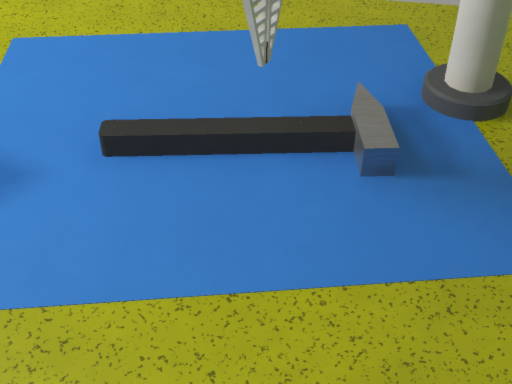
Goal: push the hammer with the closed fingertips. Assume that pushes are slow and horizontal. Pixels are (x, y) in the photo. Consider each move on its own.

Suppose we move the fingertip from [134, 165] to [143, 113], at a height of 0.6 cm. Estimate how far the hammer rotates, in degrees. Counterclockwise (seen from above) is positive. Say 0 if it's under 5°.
-20

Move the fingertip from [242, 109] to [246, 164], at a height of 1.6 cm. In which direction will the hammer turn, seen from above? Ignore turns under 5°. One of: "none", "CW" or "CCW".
CCW

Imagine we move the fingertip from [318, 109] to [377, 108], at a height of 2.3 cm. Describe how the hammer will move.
It slides, and turns clockwise by about 25° (seen from above).
